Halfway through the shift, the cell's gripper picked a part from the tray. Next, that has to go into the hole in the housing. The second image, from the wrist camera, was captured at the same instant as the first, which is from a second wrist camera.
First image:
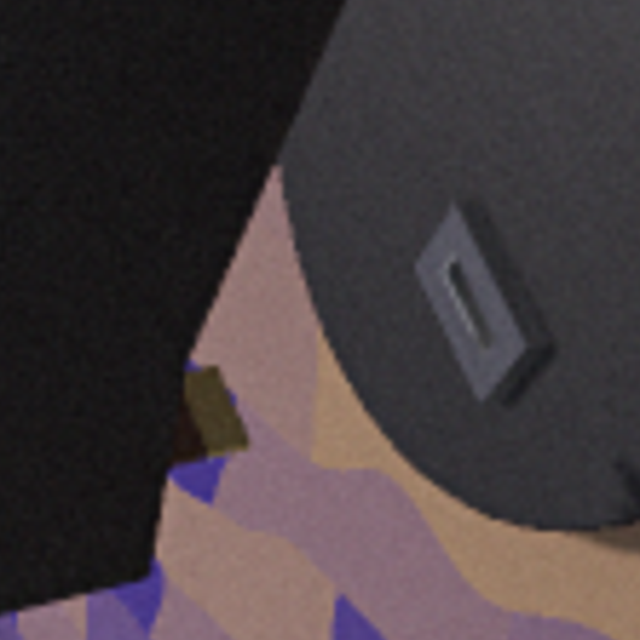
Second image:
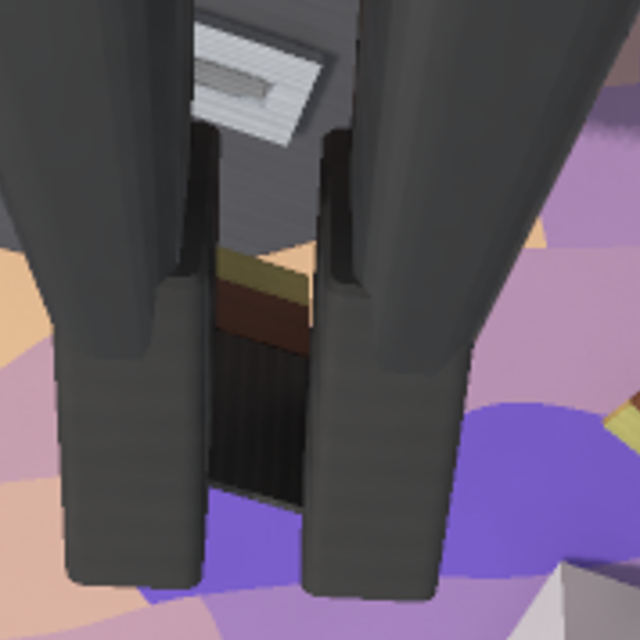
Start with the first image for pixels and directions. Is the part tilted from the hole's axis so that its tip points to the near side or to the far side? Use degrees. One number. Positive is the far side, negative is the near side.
1
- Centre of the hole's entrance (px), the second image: [216, 76]
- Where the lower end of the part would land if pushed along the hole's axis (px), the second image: [277, 105]
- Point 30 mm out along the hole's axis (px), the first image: [158, 356]
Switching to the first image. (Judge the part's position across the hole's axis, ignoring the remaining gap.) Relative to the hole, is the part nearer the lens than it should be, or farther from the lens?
Nearer
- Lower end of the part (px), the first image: [232, 406]
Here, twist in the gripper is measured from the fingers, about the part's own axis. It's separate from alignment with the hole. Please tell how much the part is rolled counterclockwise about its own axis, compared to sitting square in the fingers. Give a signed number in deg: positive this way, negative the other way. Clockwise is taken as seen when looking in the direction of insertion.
-19
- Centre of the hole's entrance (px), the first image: [467, 304]
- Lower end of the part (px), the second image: [256, 264]
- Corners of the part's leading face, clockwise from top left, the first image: [216, 364], [252, 443], [248, 449], [213, 371]
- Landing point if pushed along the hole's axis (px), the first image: [489, 361]
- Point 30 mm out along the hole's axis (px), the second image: [179, 269]
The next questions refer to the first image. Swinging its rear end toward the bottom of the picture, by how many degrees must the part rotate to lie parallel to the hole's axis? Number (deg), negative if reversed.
-3
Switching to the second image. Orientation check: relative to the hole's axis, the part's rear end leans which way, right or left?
Right
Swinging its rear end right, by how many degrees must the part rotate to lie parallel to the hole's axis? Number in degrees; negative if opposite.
-3
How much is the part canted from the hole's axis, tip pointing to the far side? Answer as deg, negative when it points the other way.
-1
